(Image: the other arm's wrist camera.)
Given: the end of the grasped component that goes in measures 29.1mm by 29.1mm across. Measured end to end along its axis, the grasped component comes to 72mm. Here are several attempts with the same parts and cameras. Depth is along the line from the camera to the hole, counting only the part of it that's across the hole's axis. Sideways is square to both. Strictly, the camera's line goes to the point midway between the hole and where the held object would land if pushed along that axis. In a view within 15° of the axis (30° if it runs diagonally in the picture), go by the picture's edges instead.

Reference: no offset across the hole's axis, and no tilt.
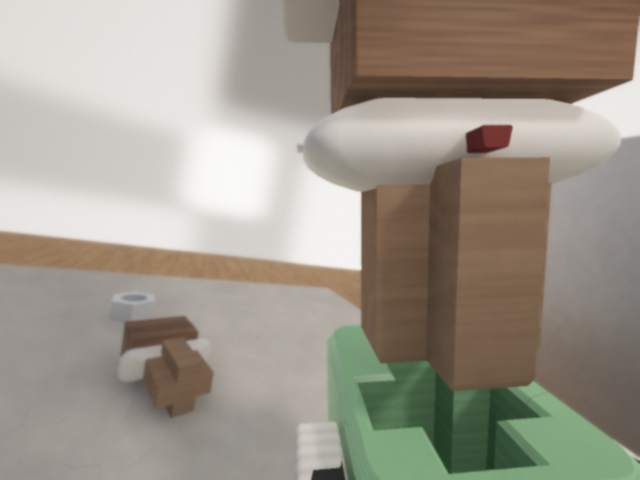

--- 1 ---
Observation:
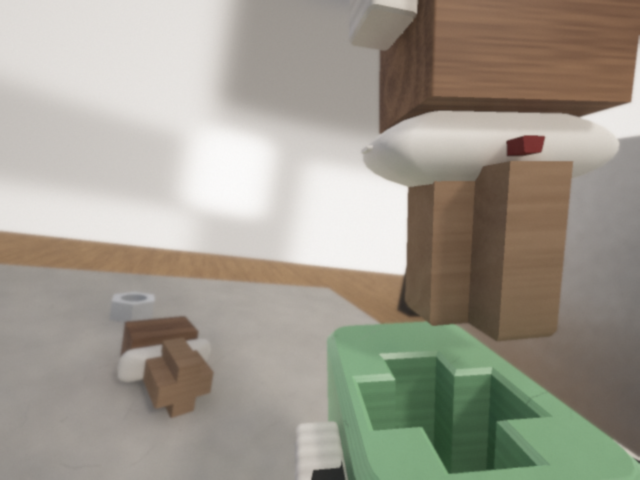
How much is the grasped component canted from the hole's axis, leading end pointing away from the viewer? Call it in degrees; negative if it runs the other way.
1
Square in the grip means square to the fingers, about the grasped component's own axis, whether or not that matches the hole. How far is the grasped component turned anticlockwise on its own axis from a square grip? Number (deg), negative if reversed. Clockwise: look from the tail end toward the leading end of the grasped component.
-6
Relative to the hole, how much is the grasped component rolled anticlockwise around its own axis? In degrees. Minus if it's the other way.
3

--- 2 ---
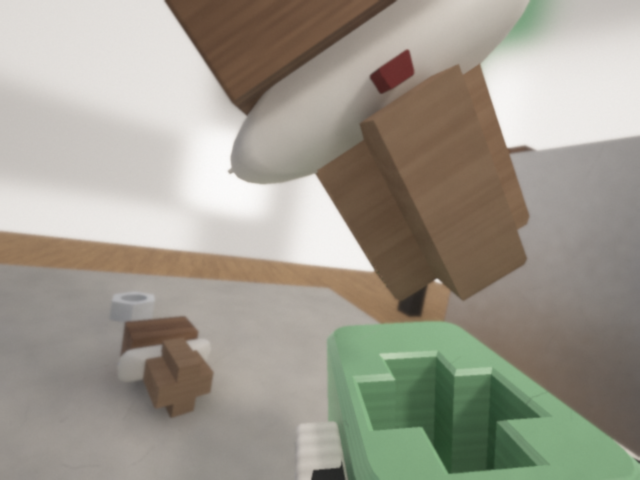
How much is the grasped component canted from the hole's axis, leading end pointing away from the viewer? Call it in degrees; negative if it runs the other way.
28
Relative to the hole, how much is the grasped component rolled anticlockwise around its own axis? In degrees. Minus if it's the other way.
0
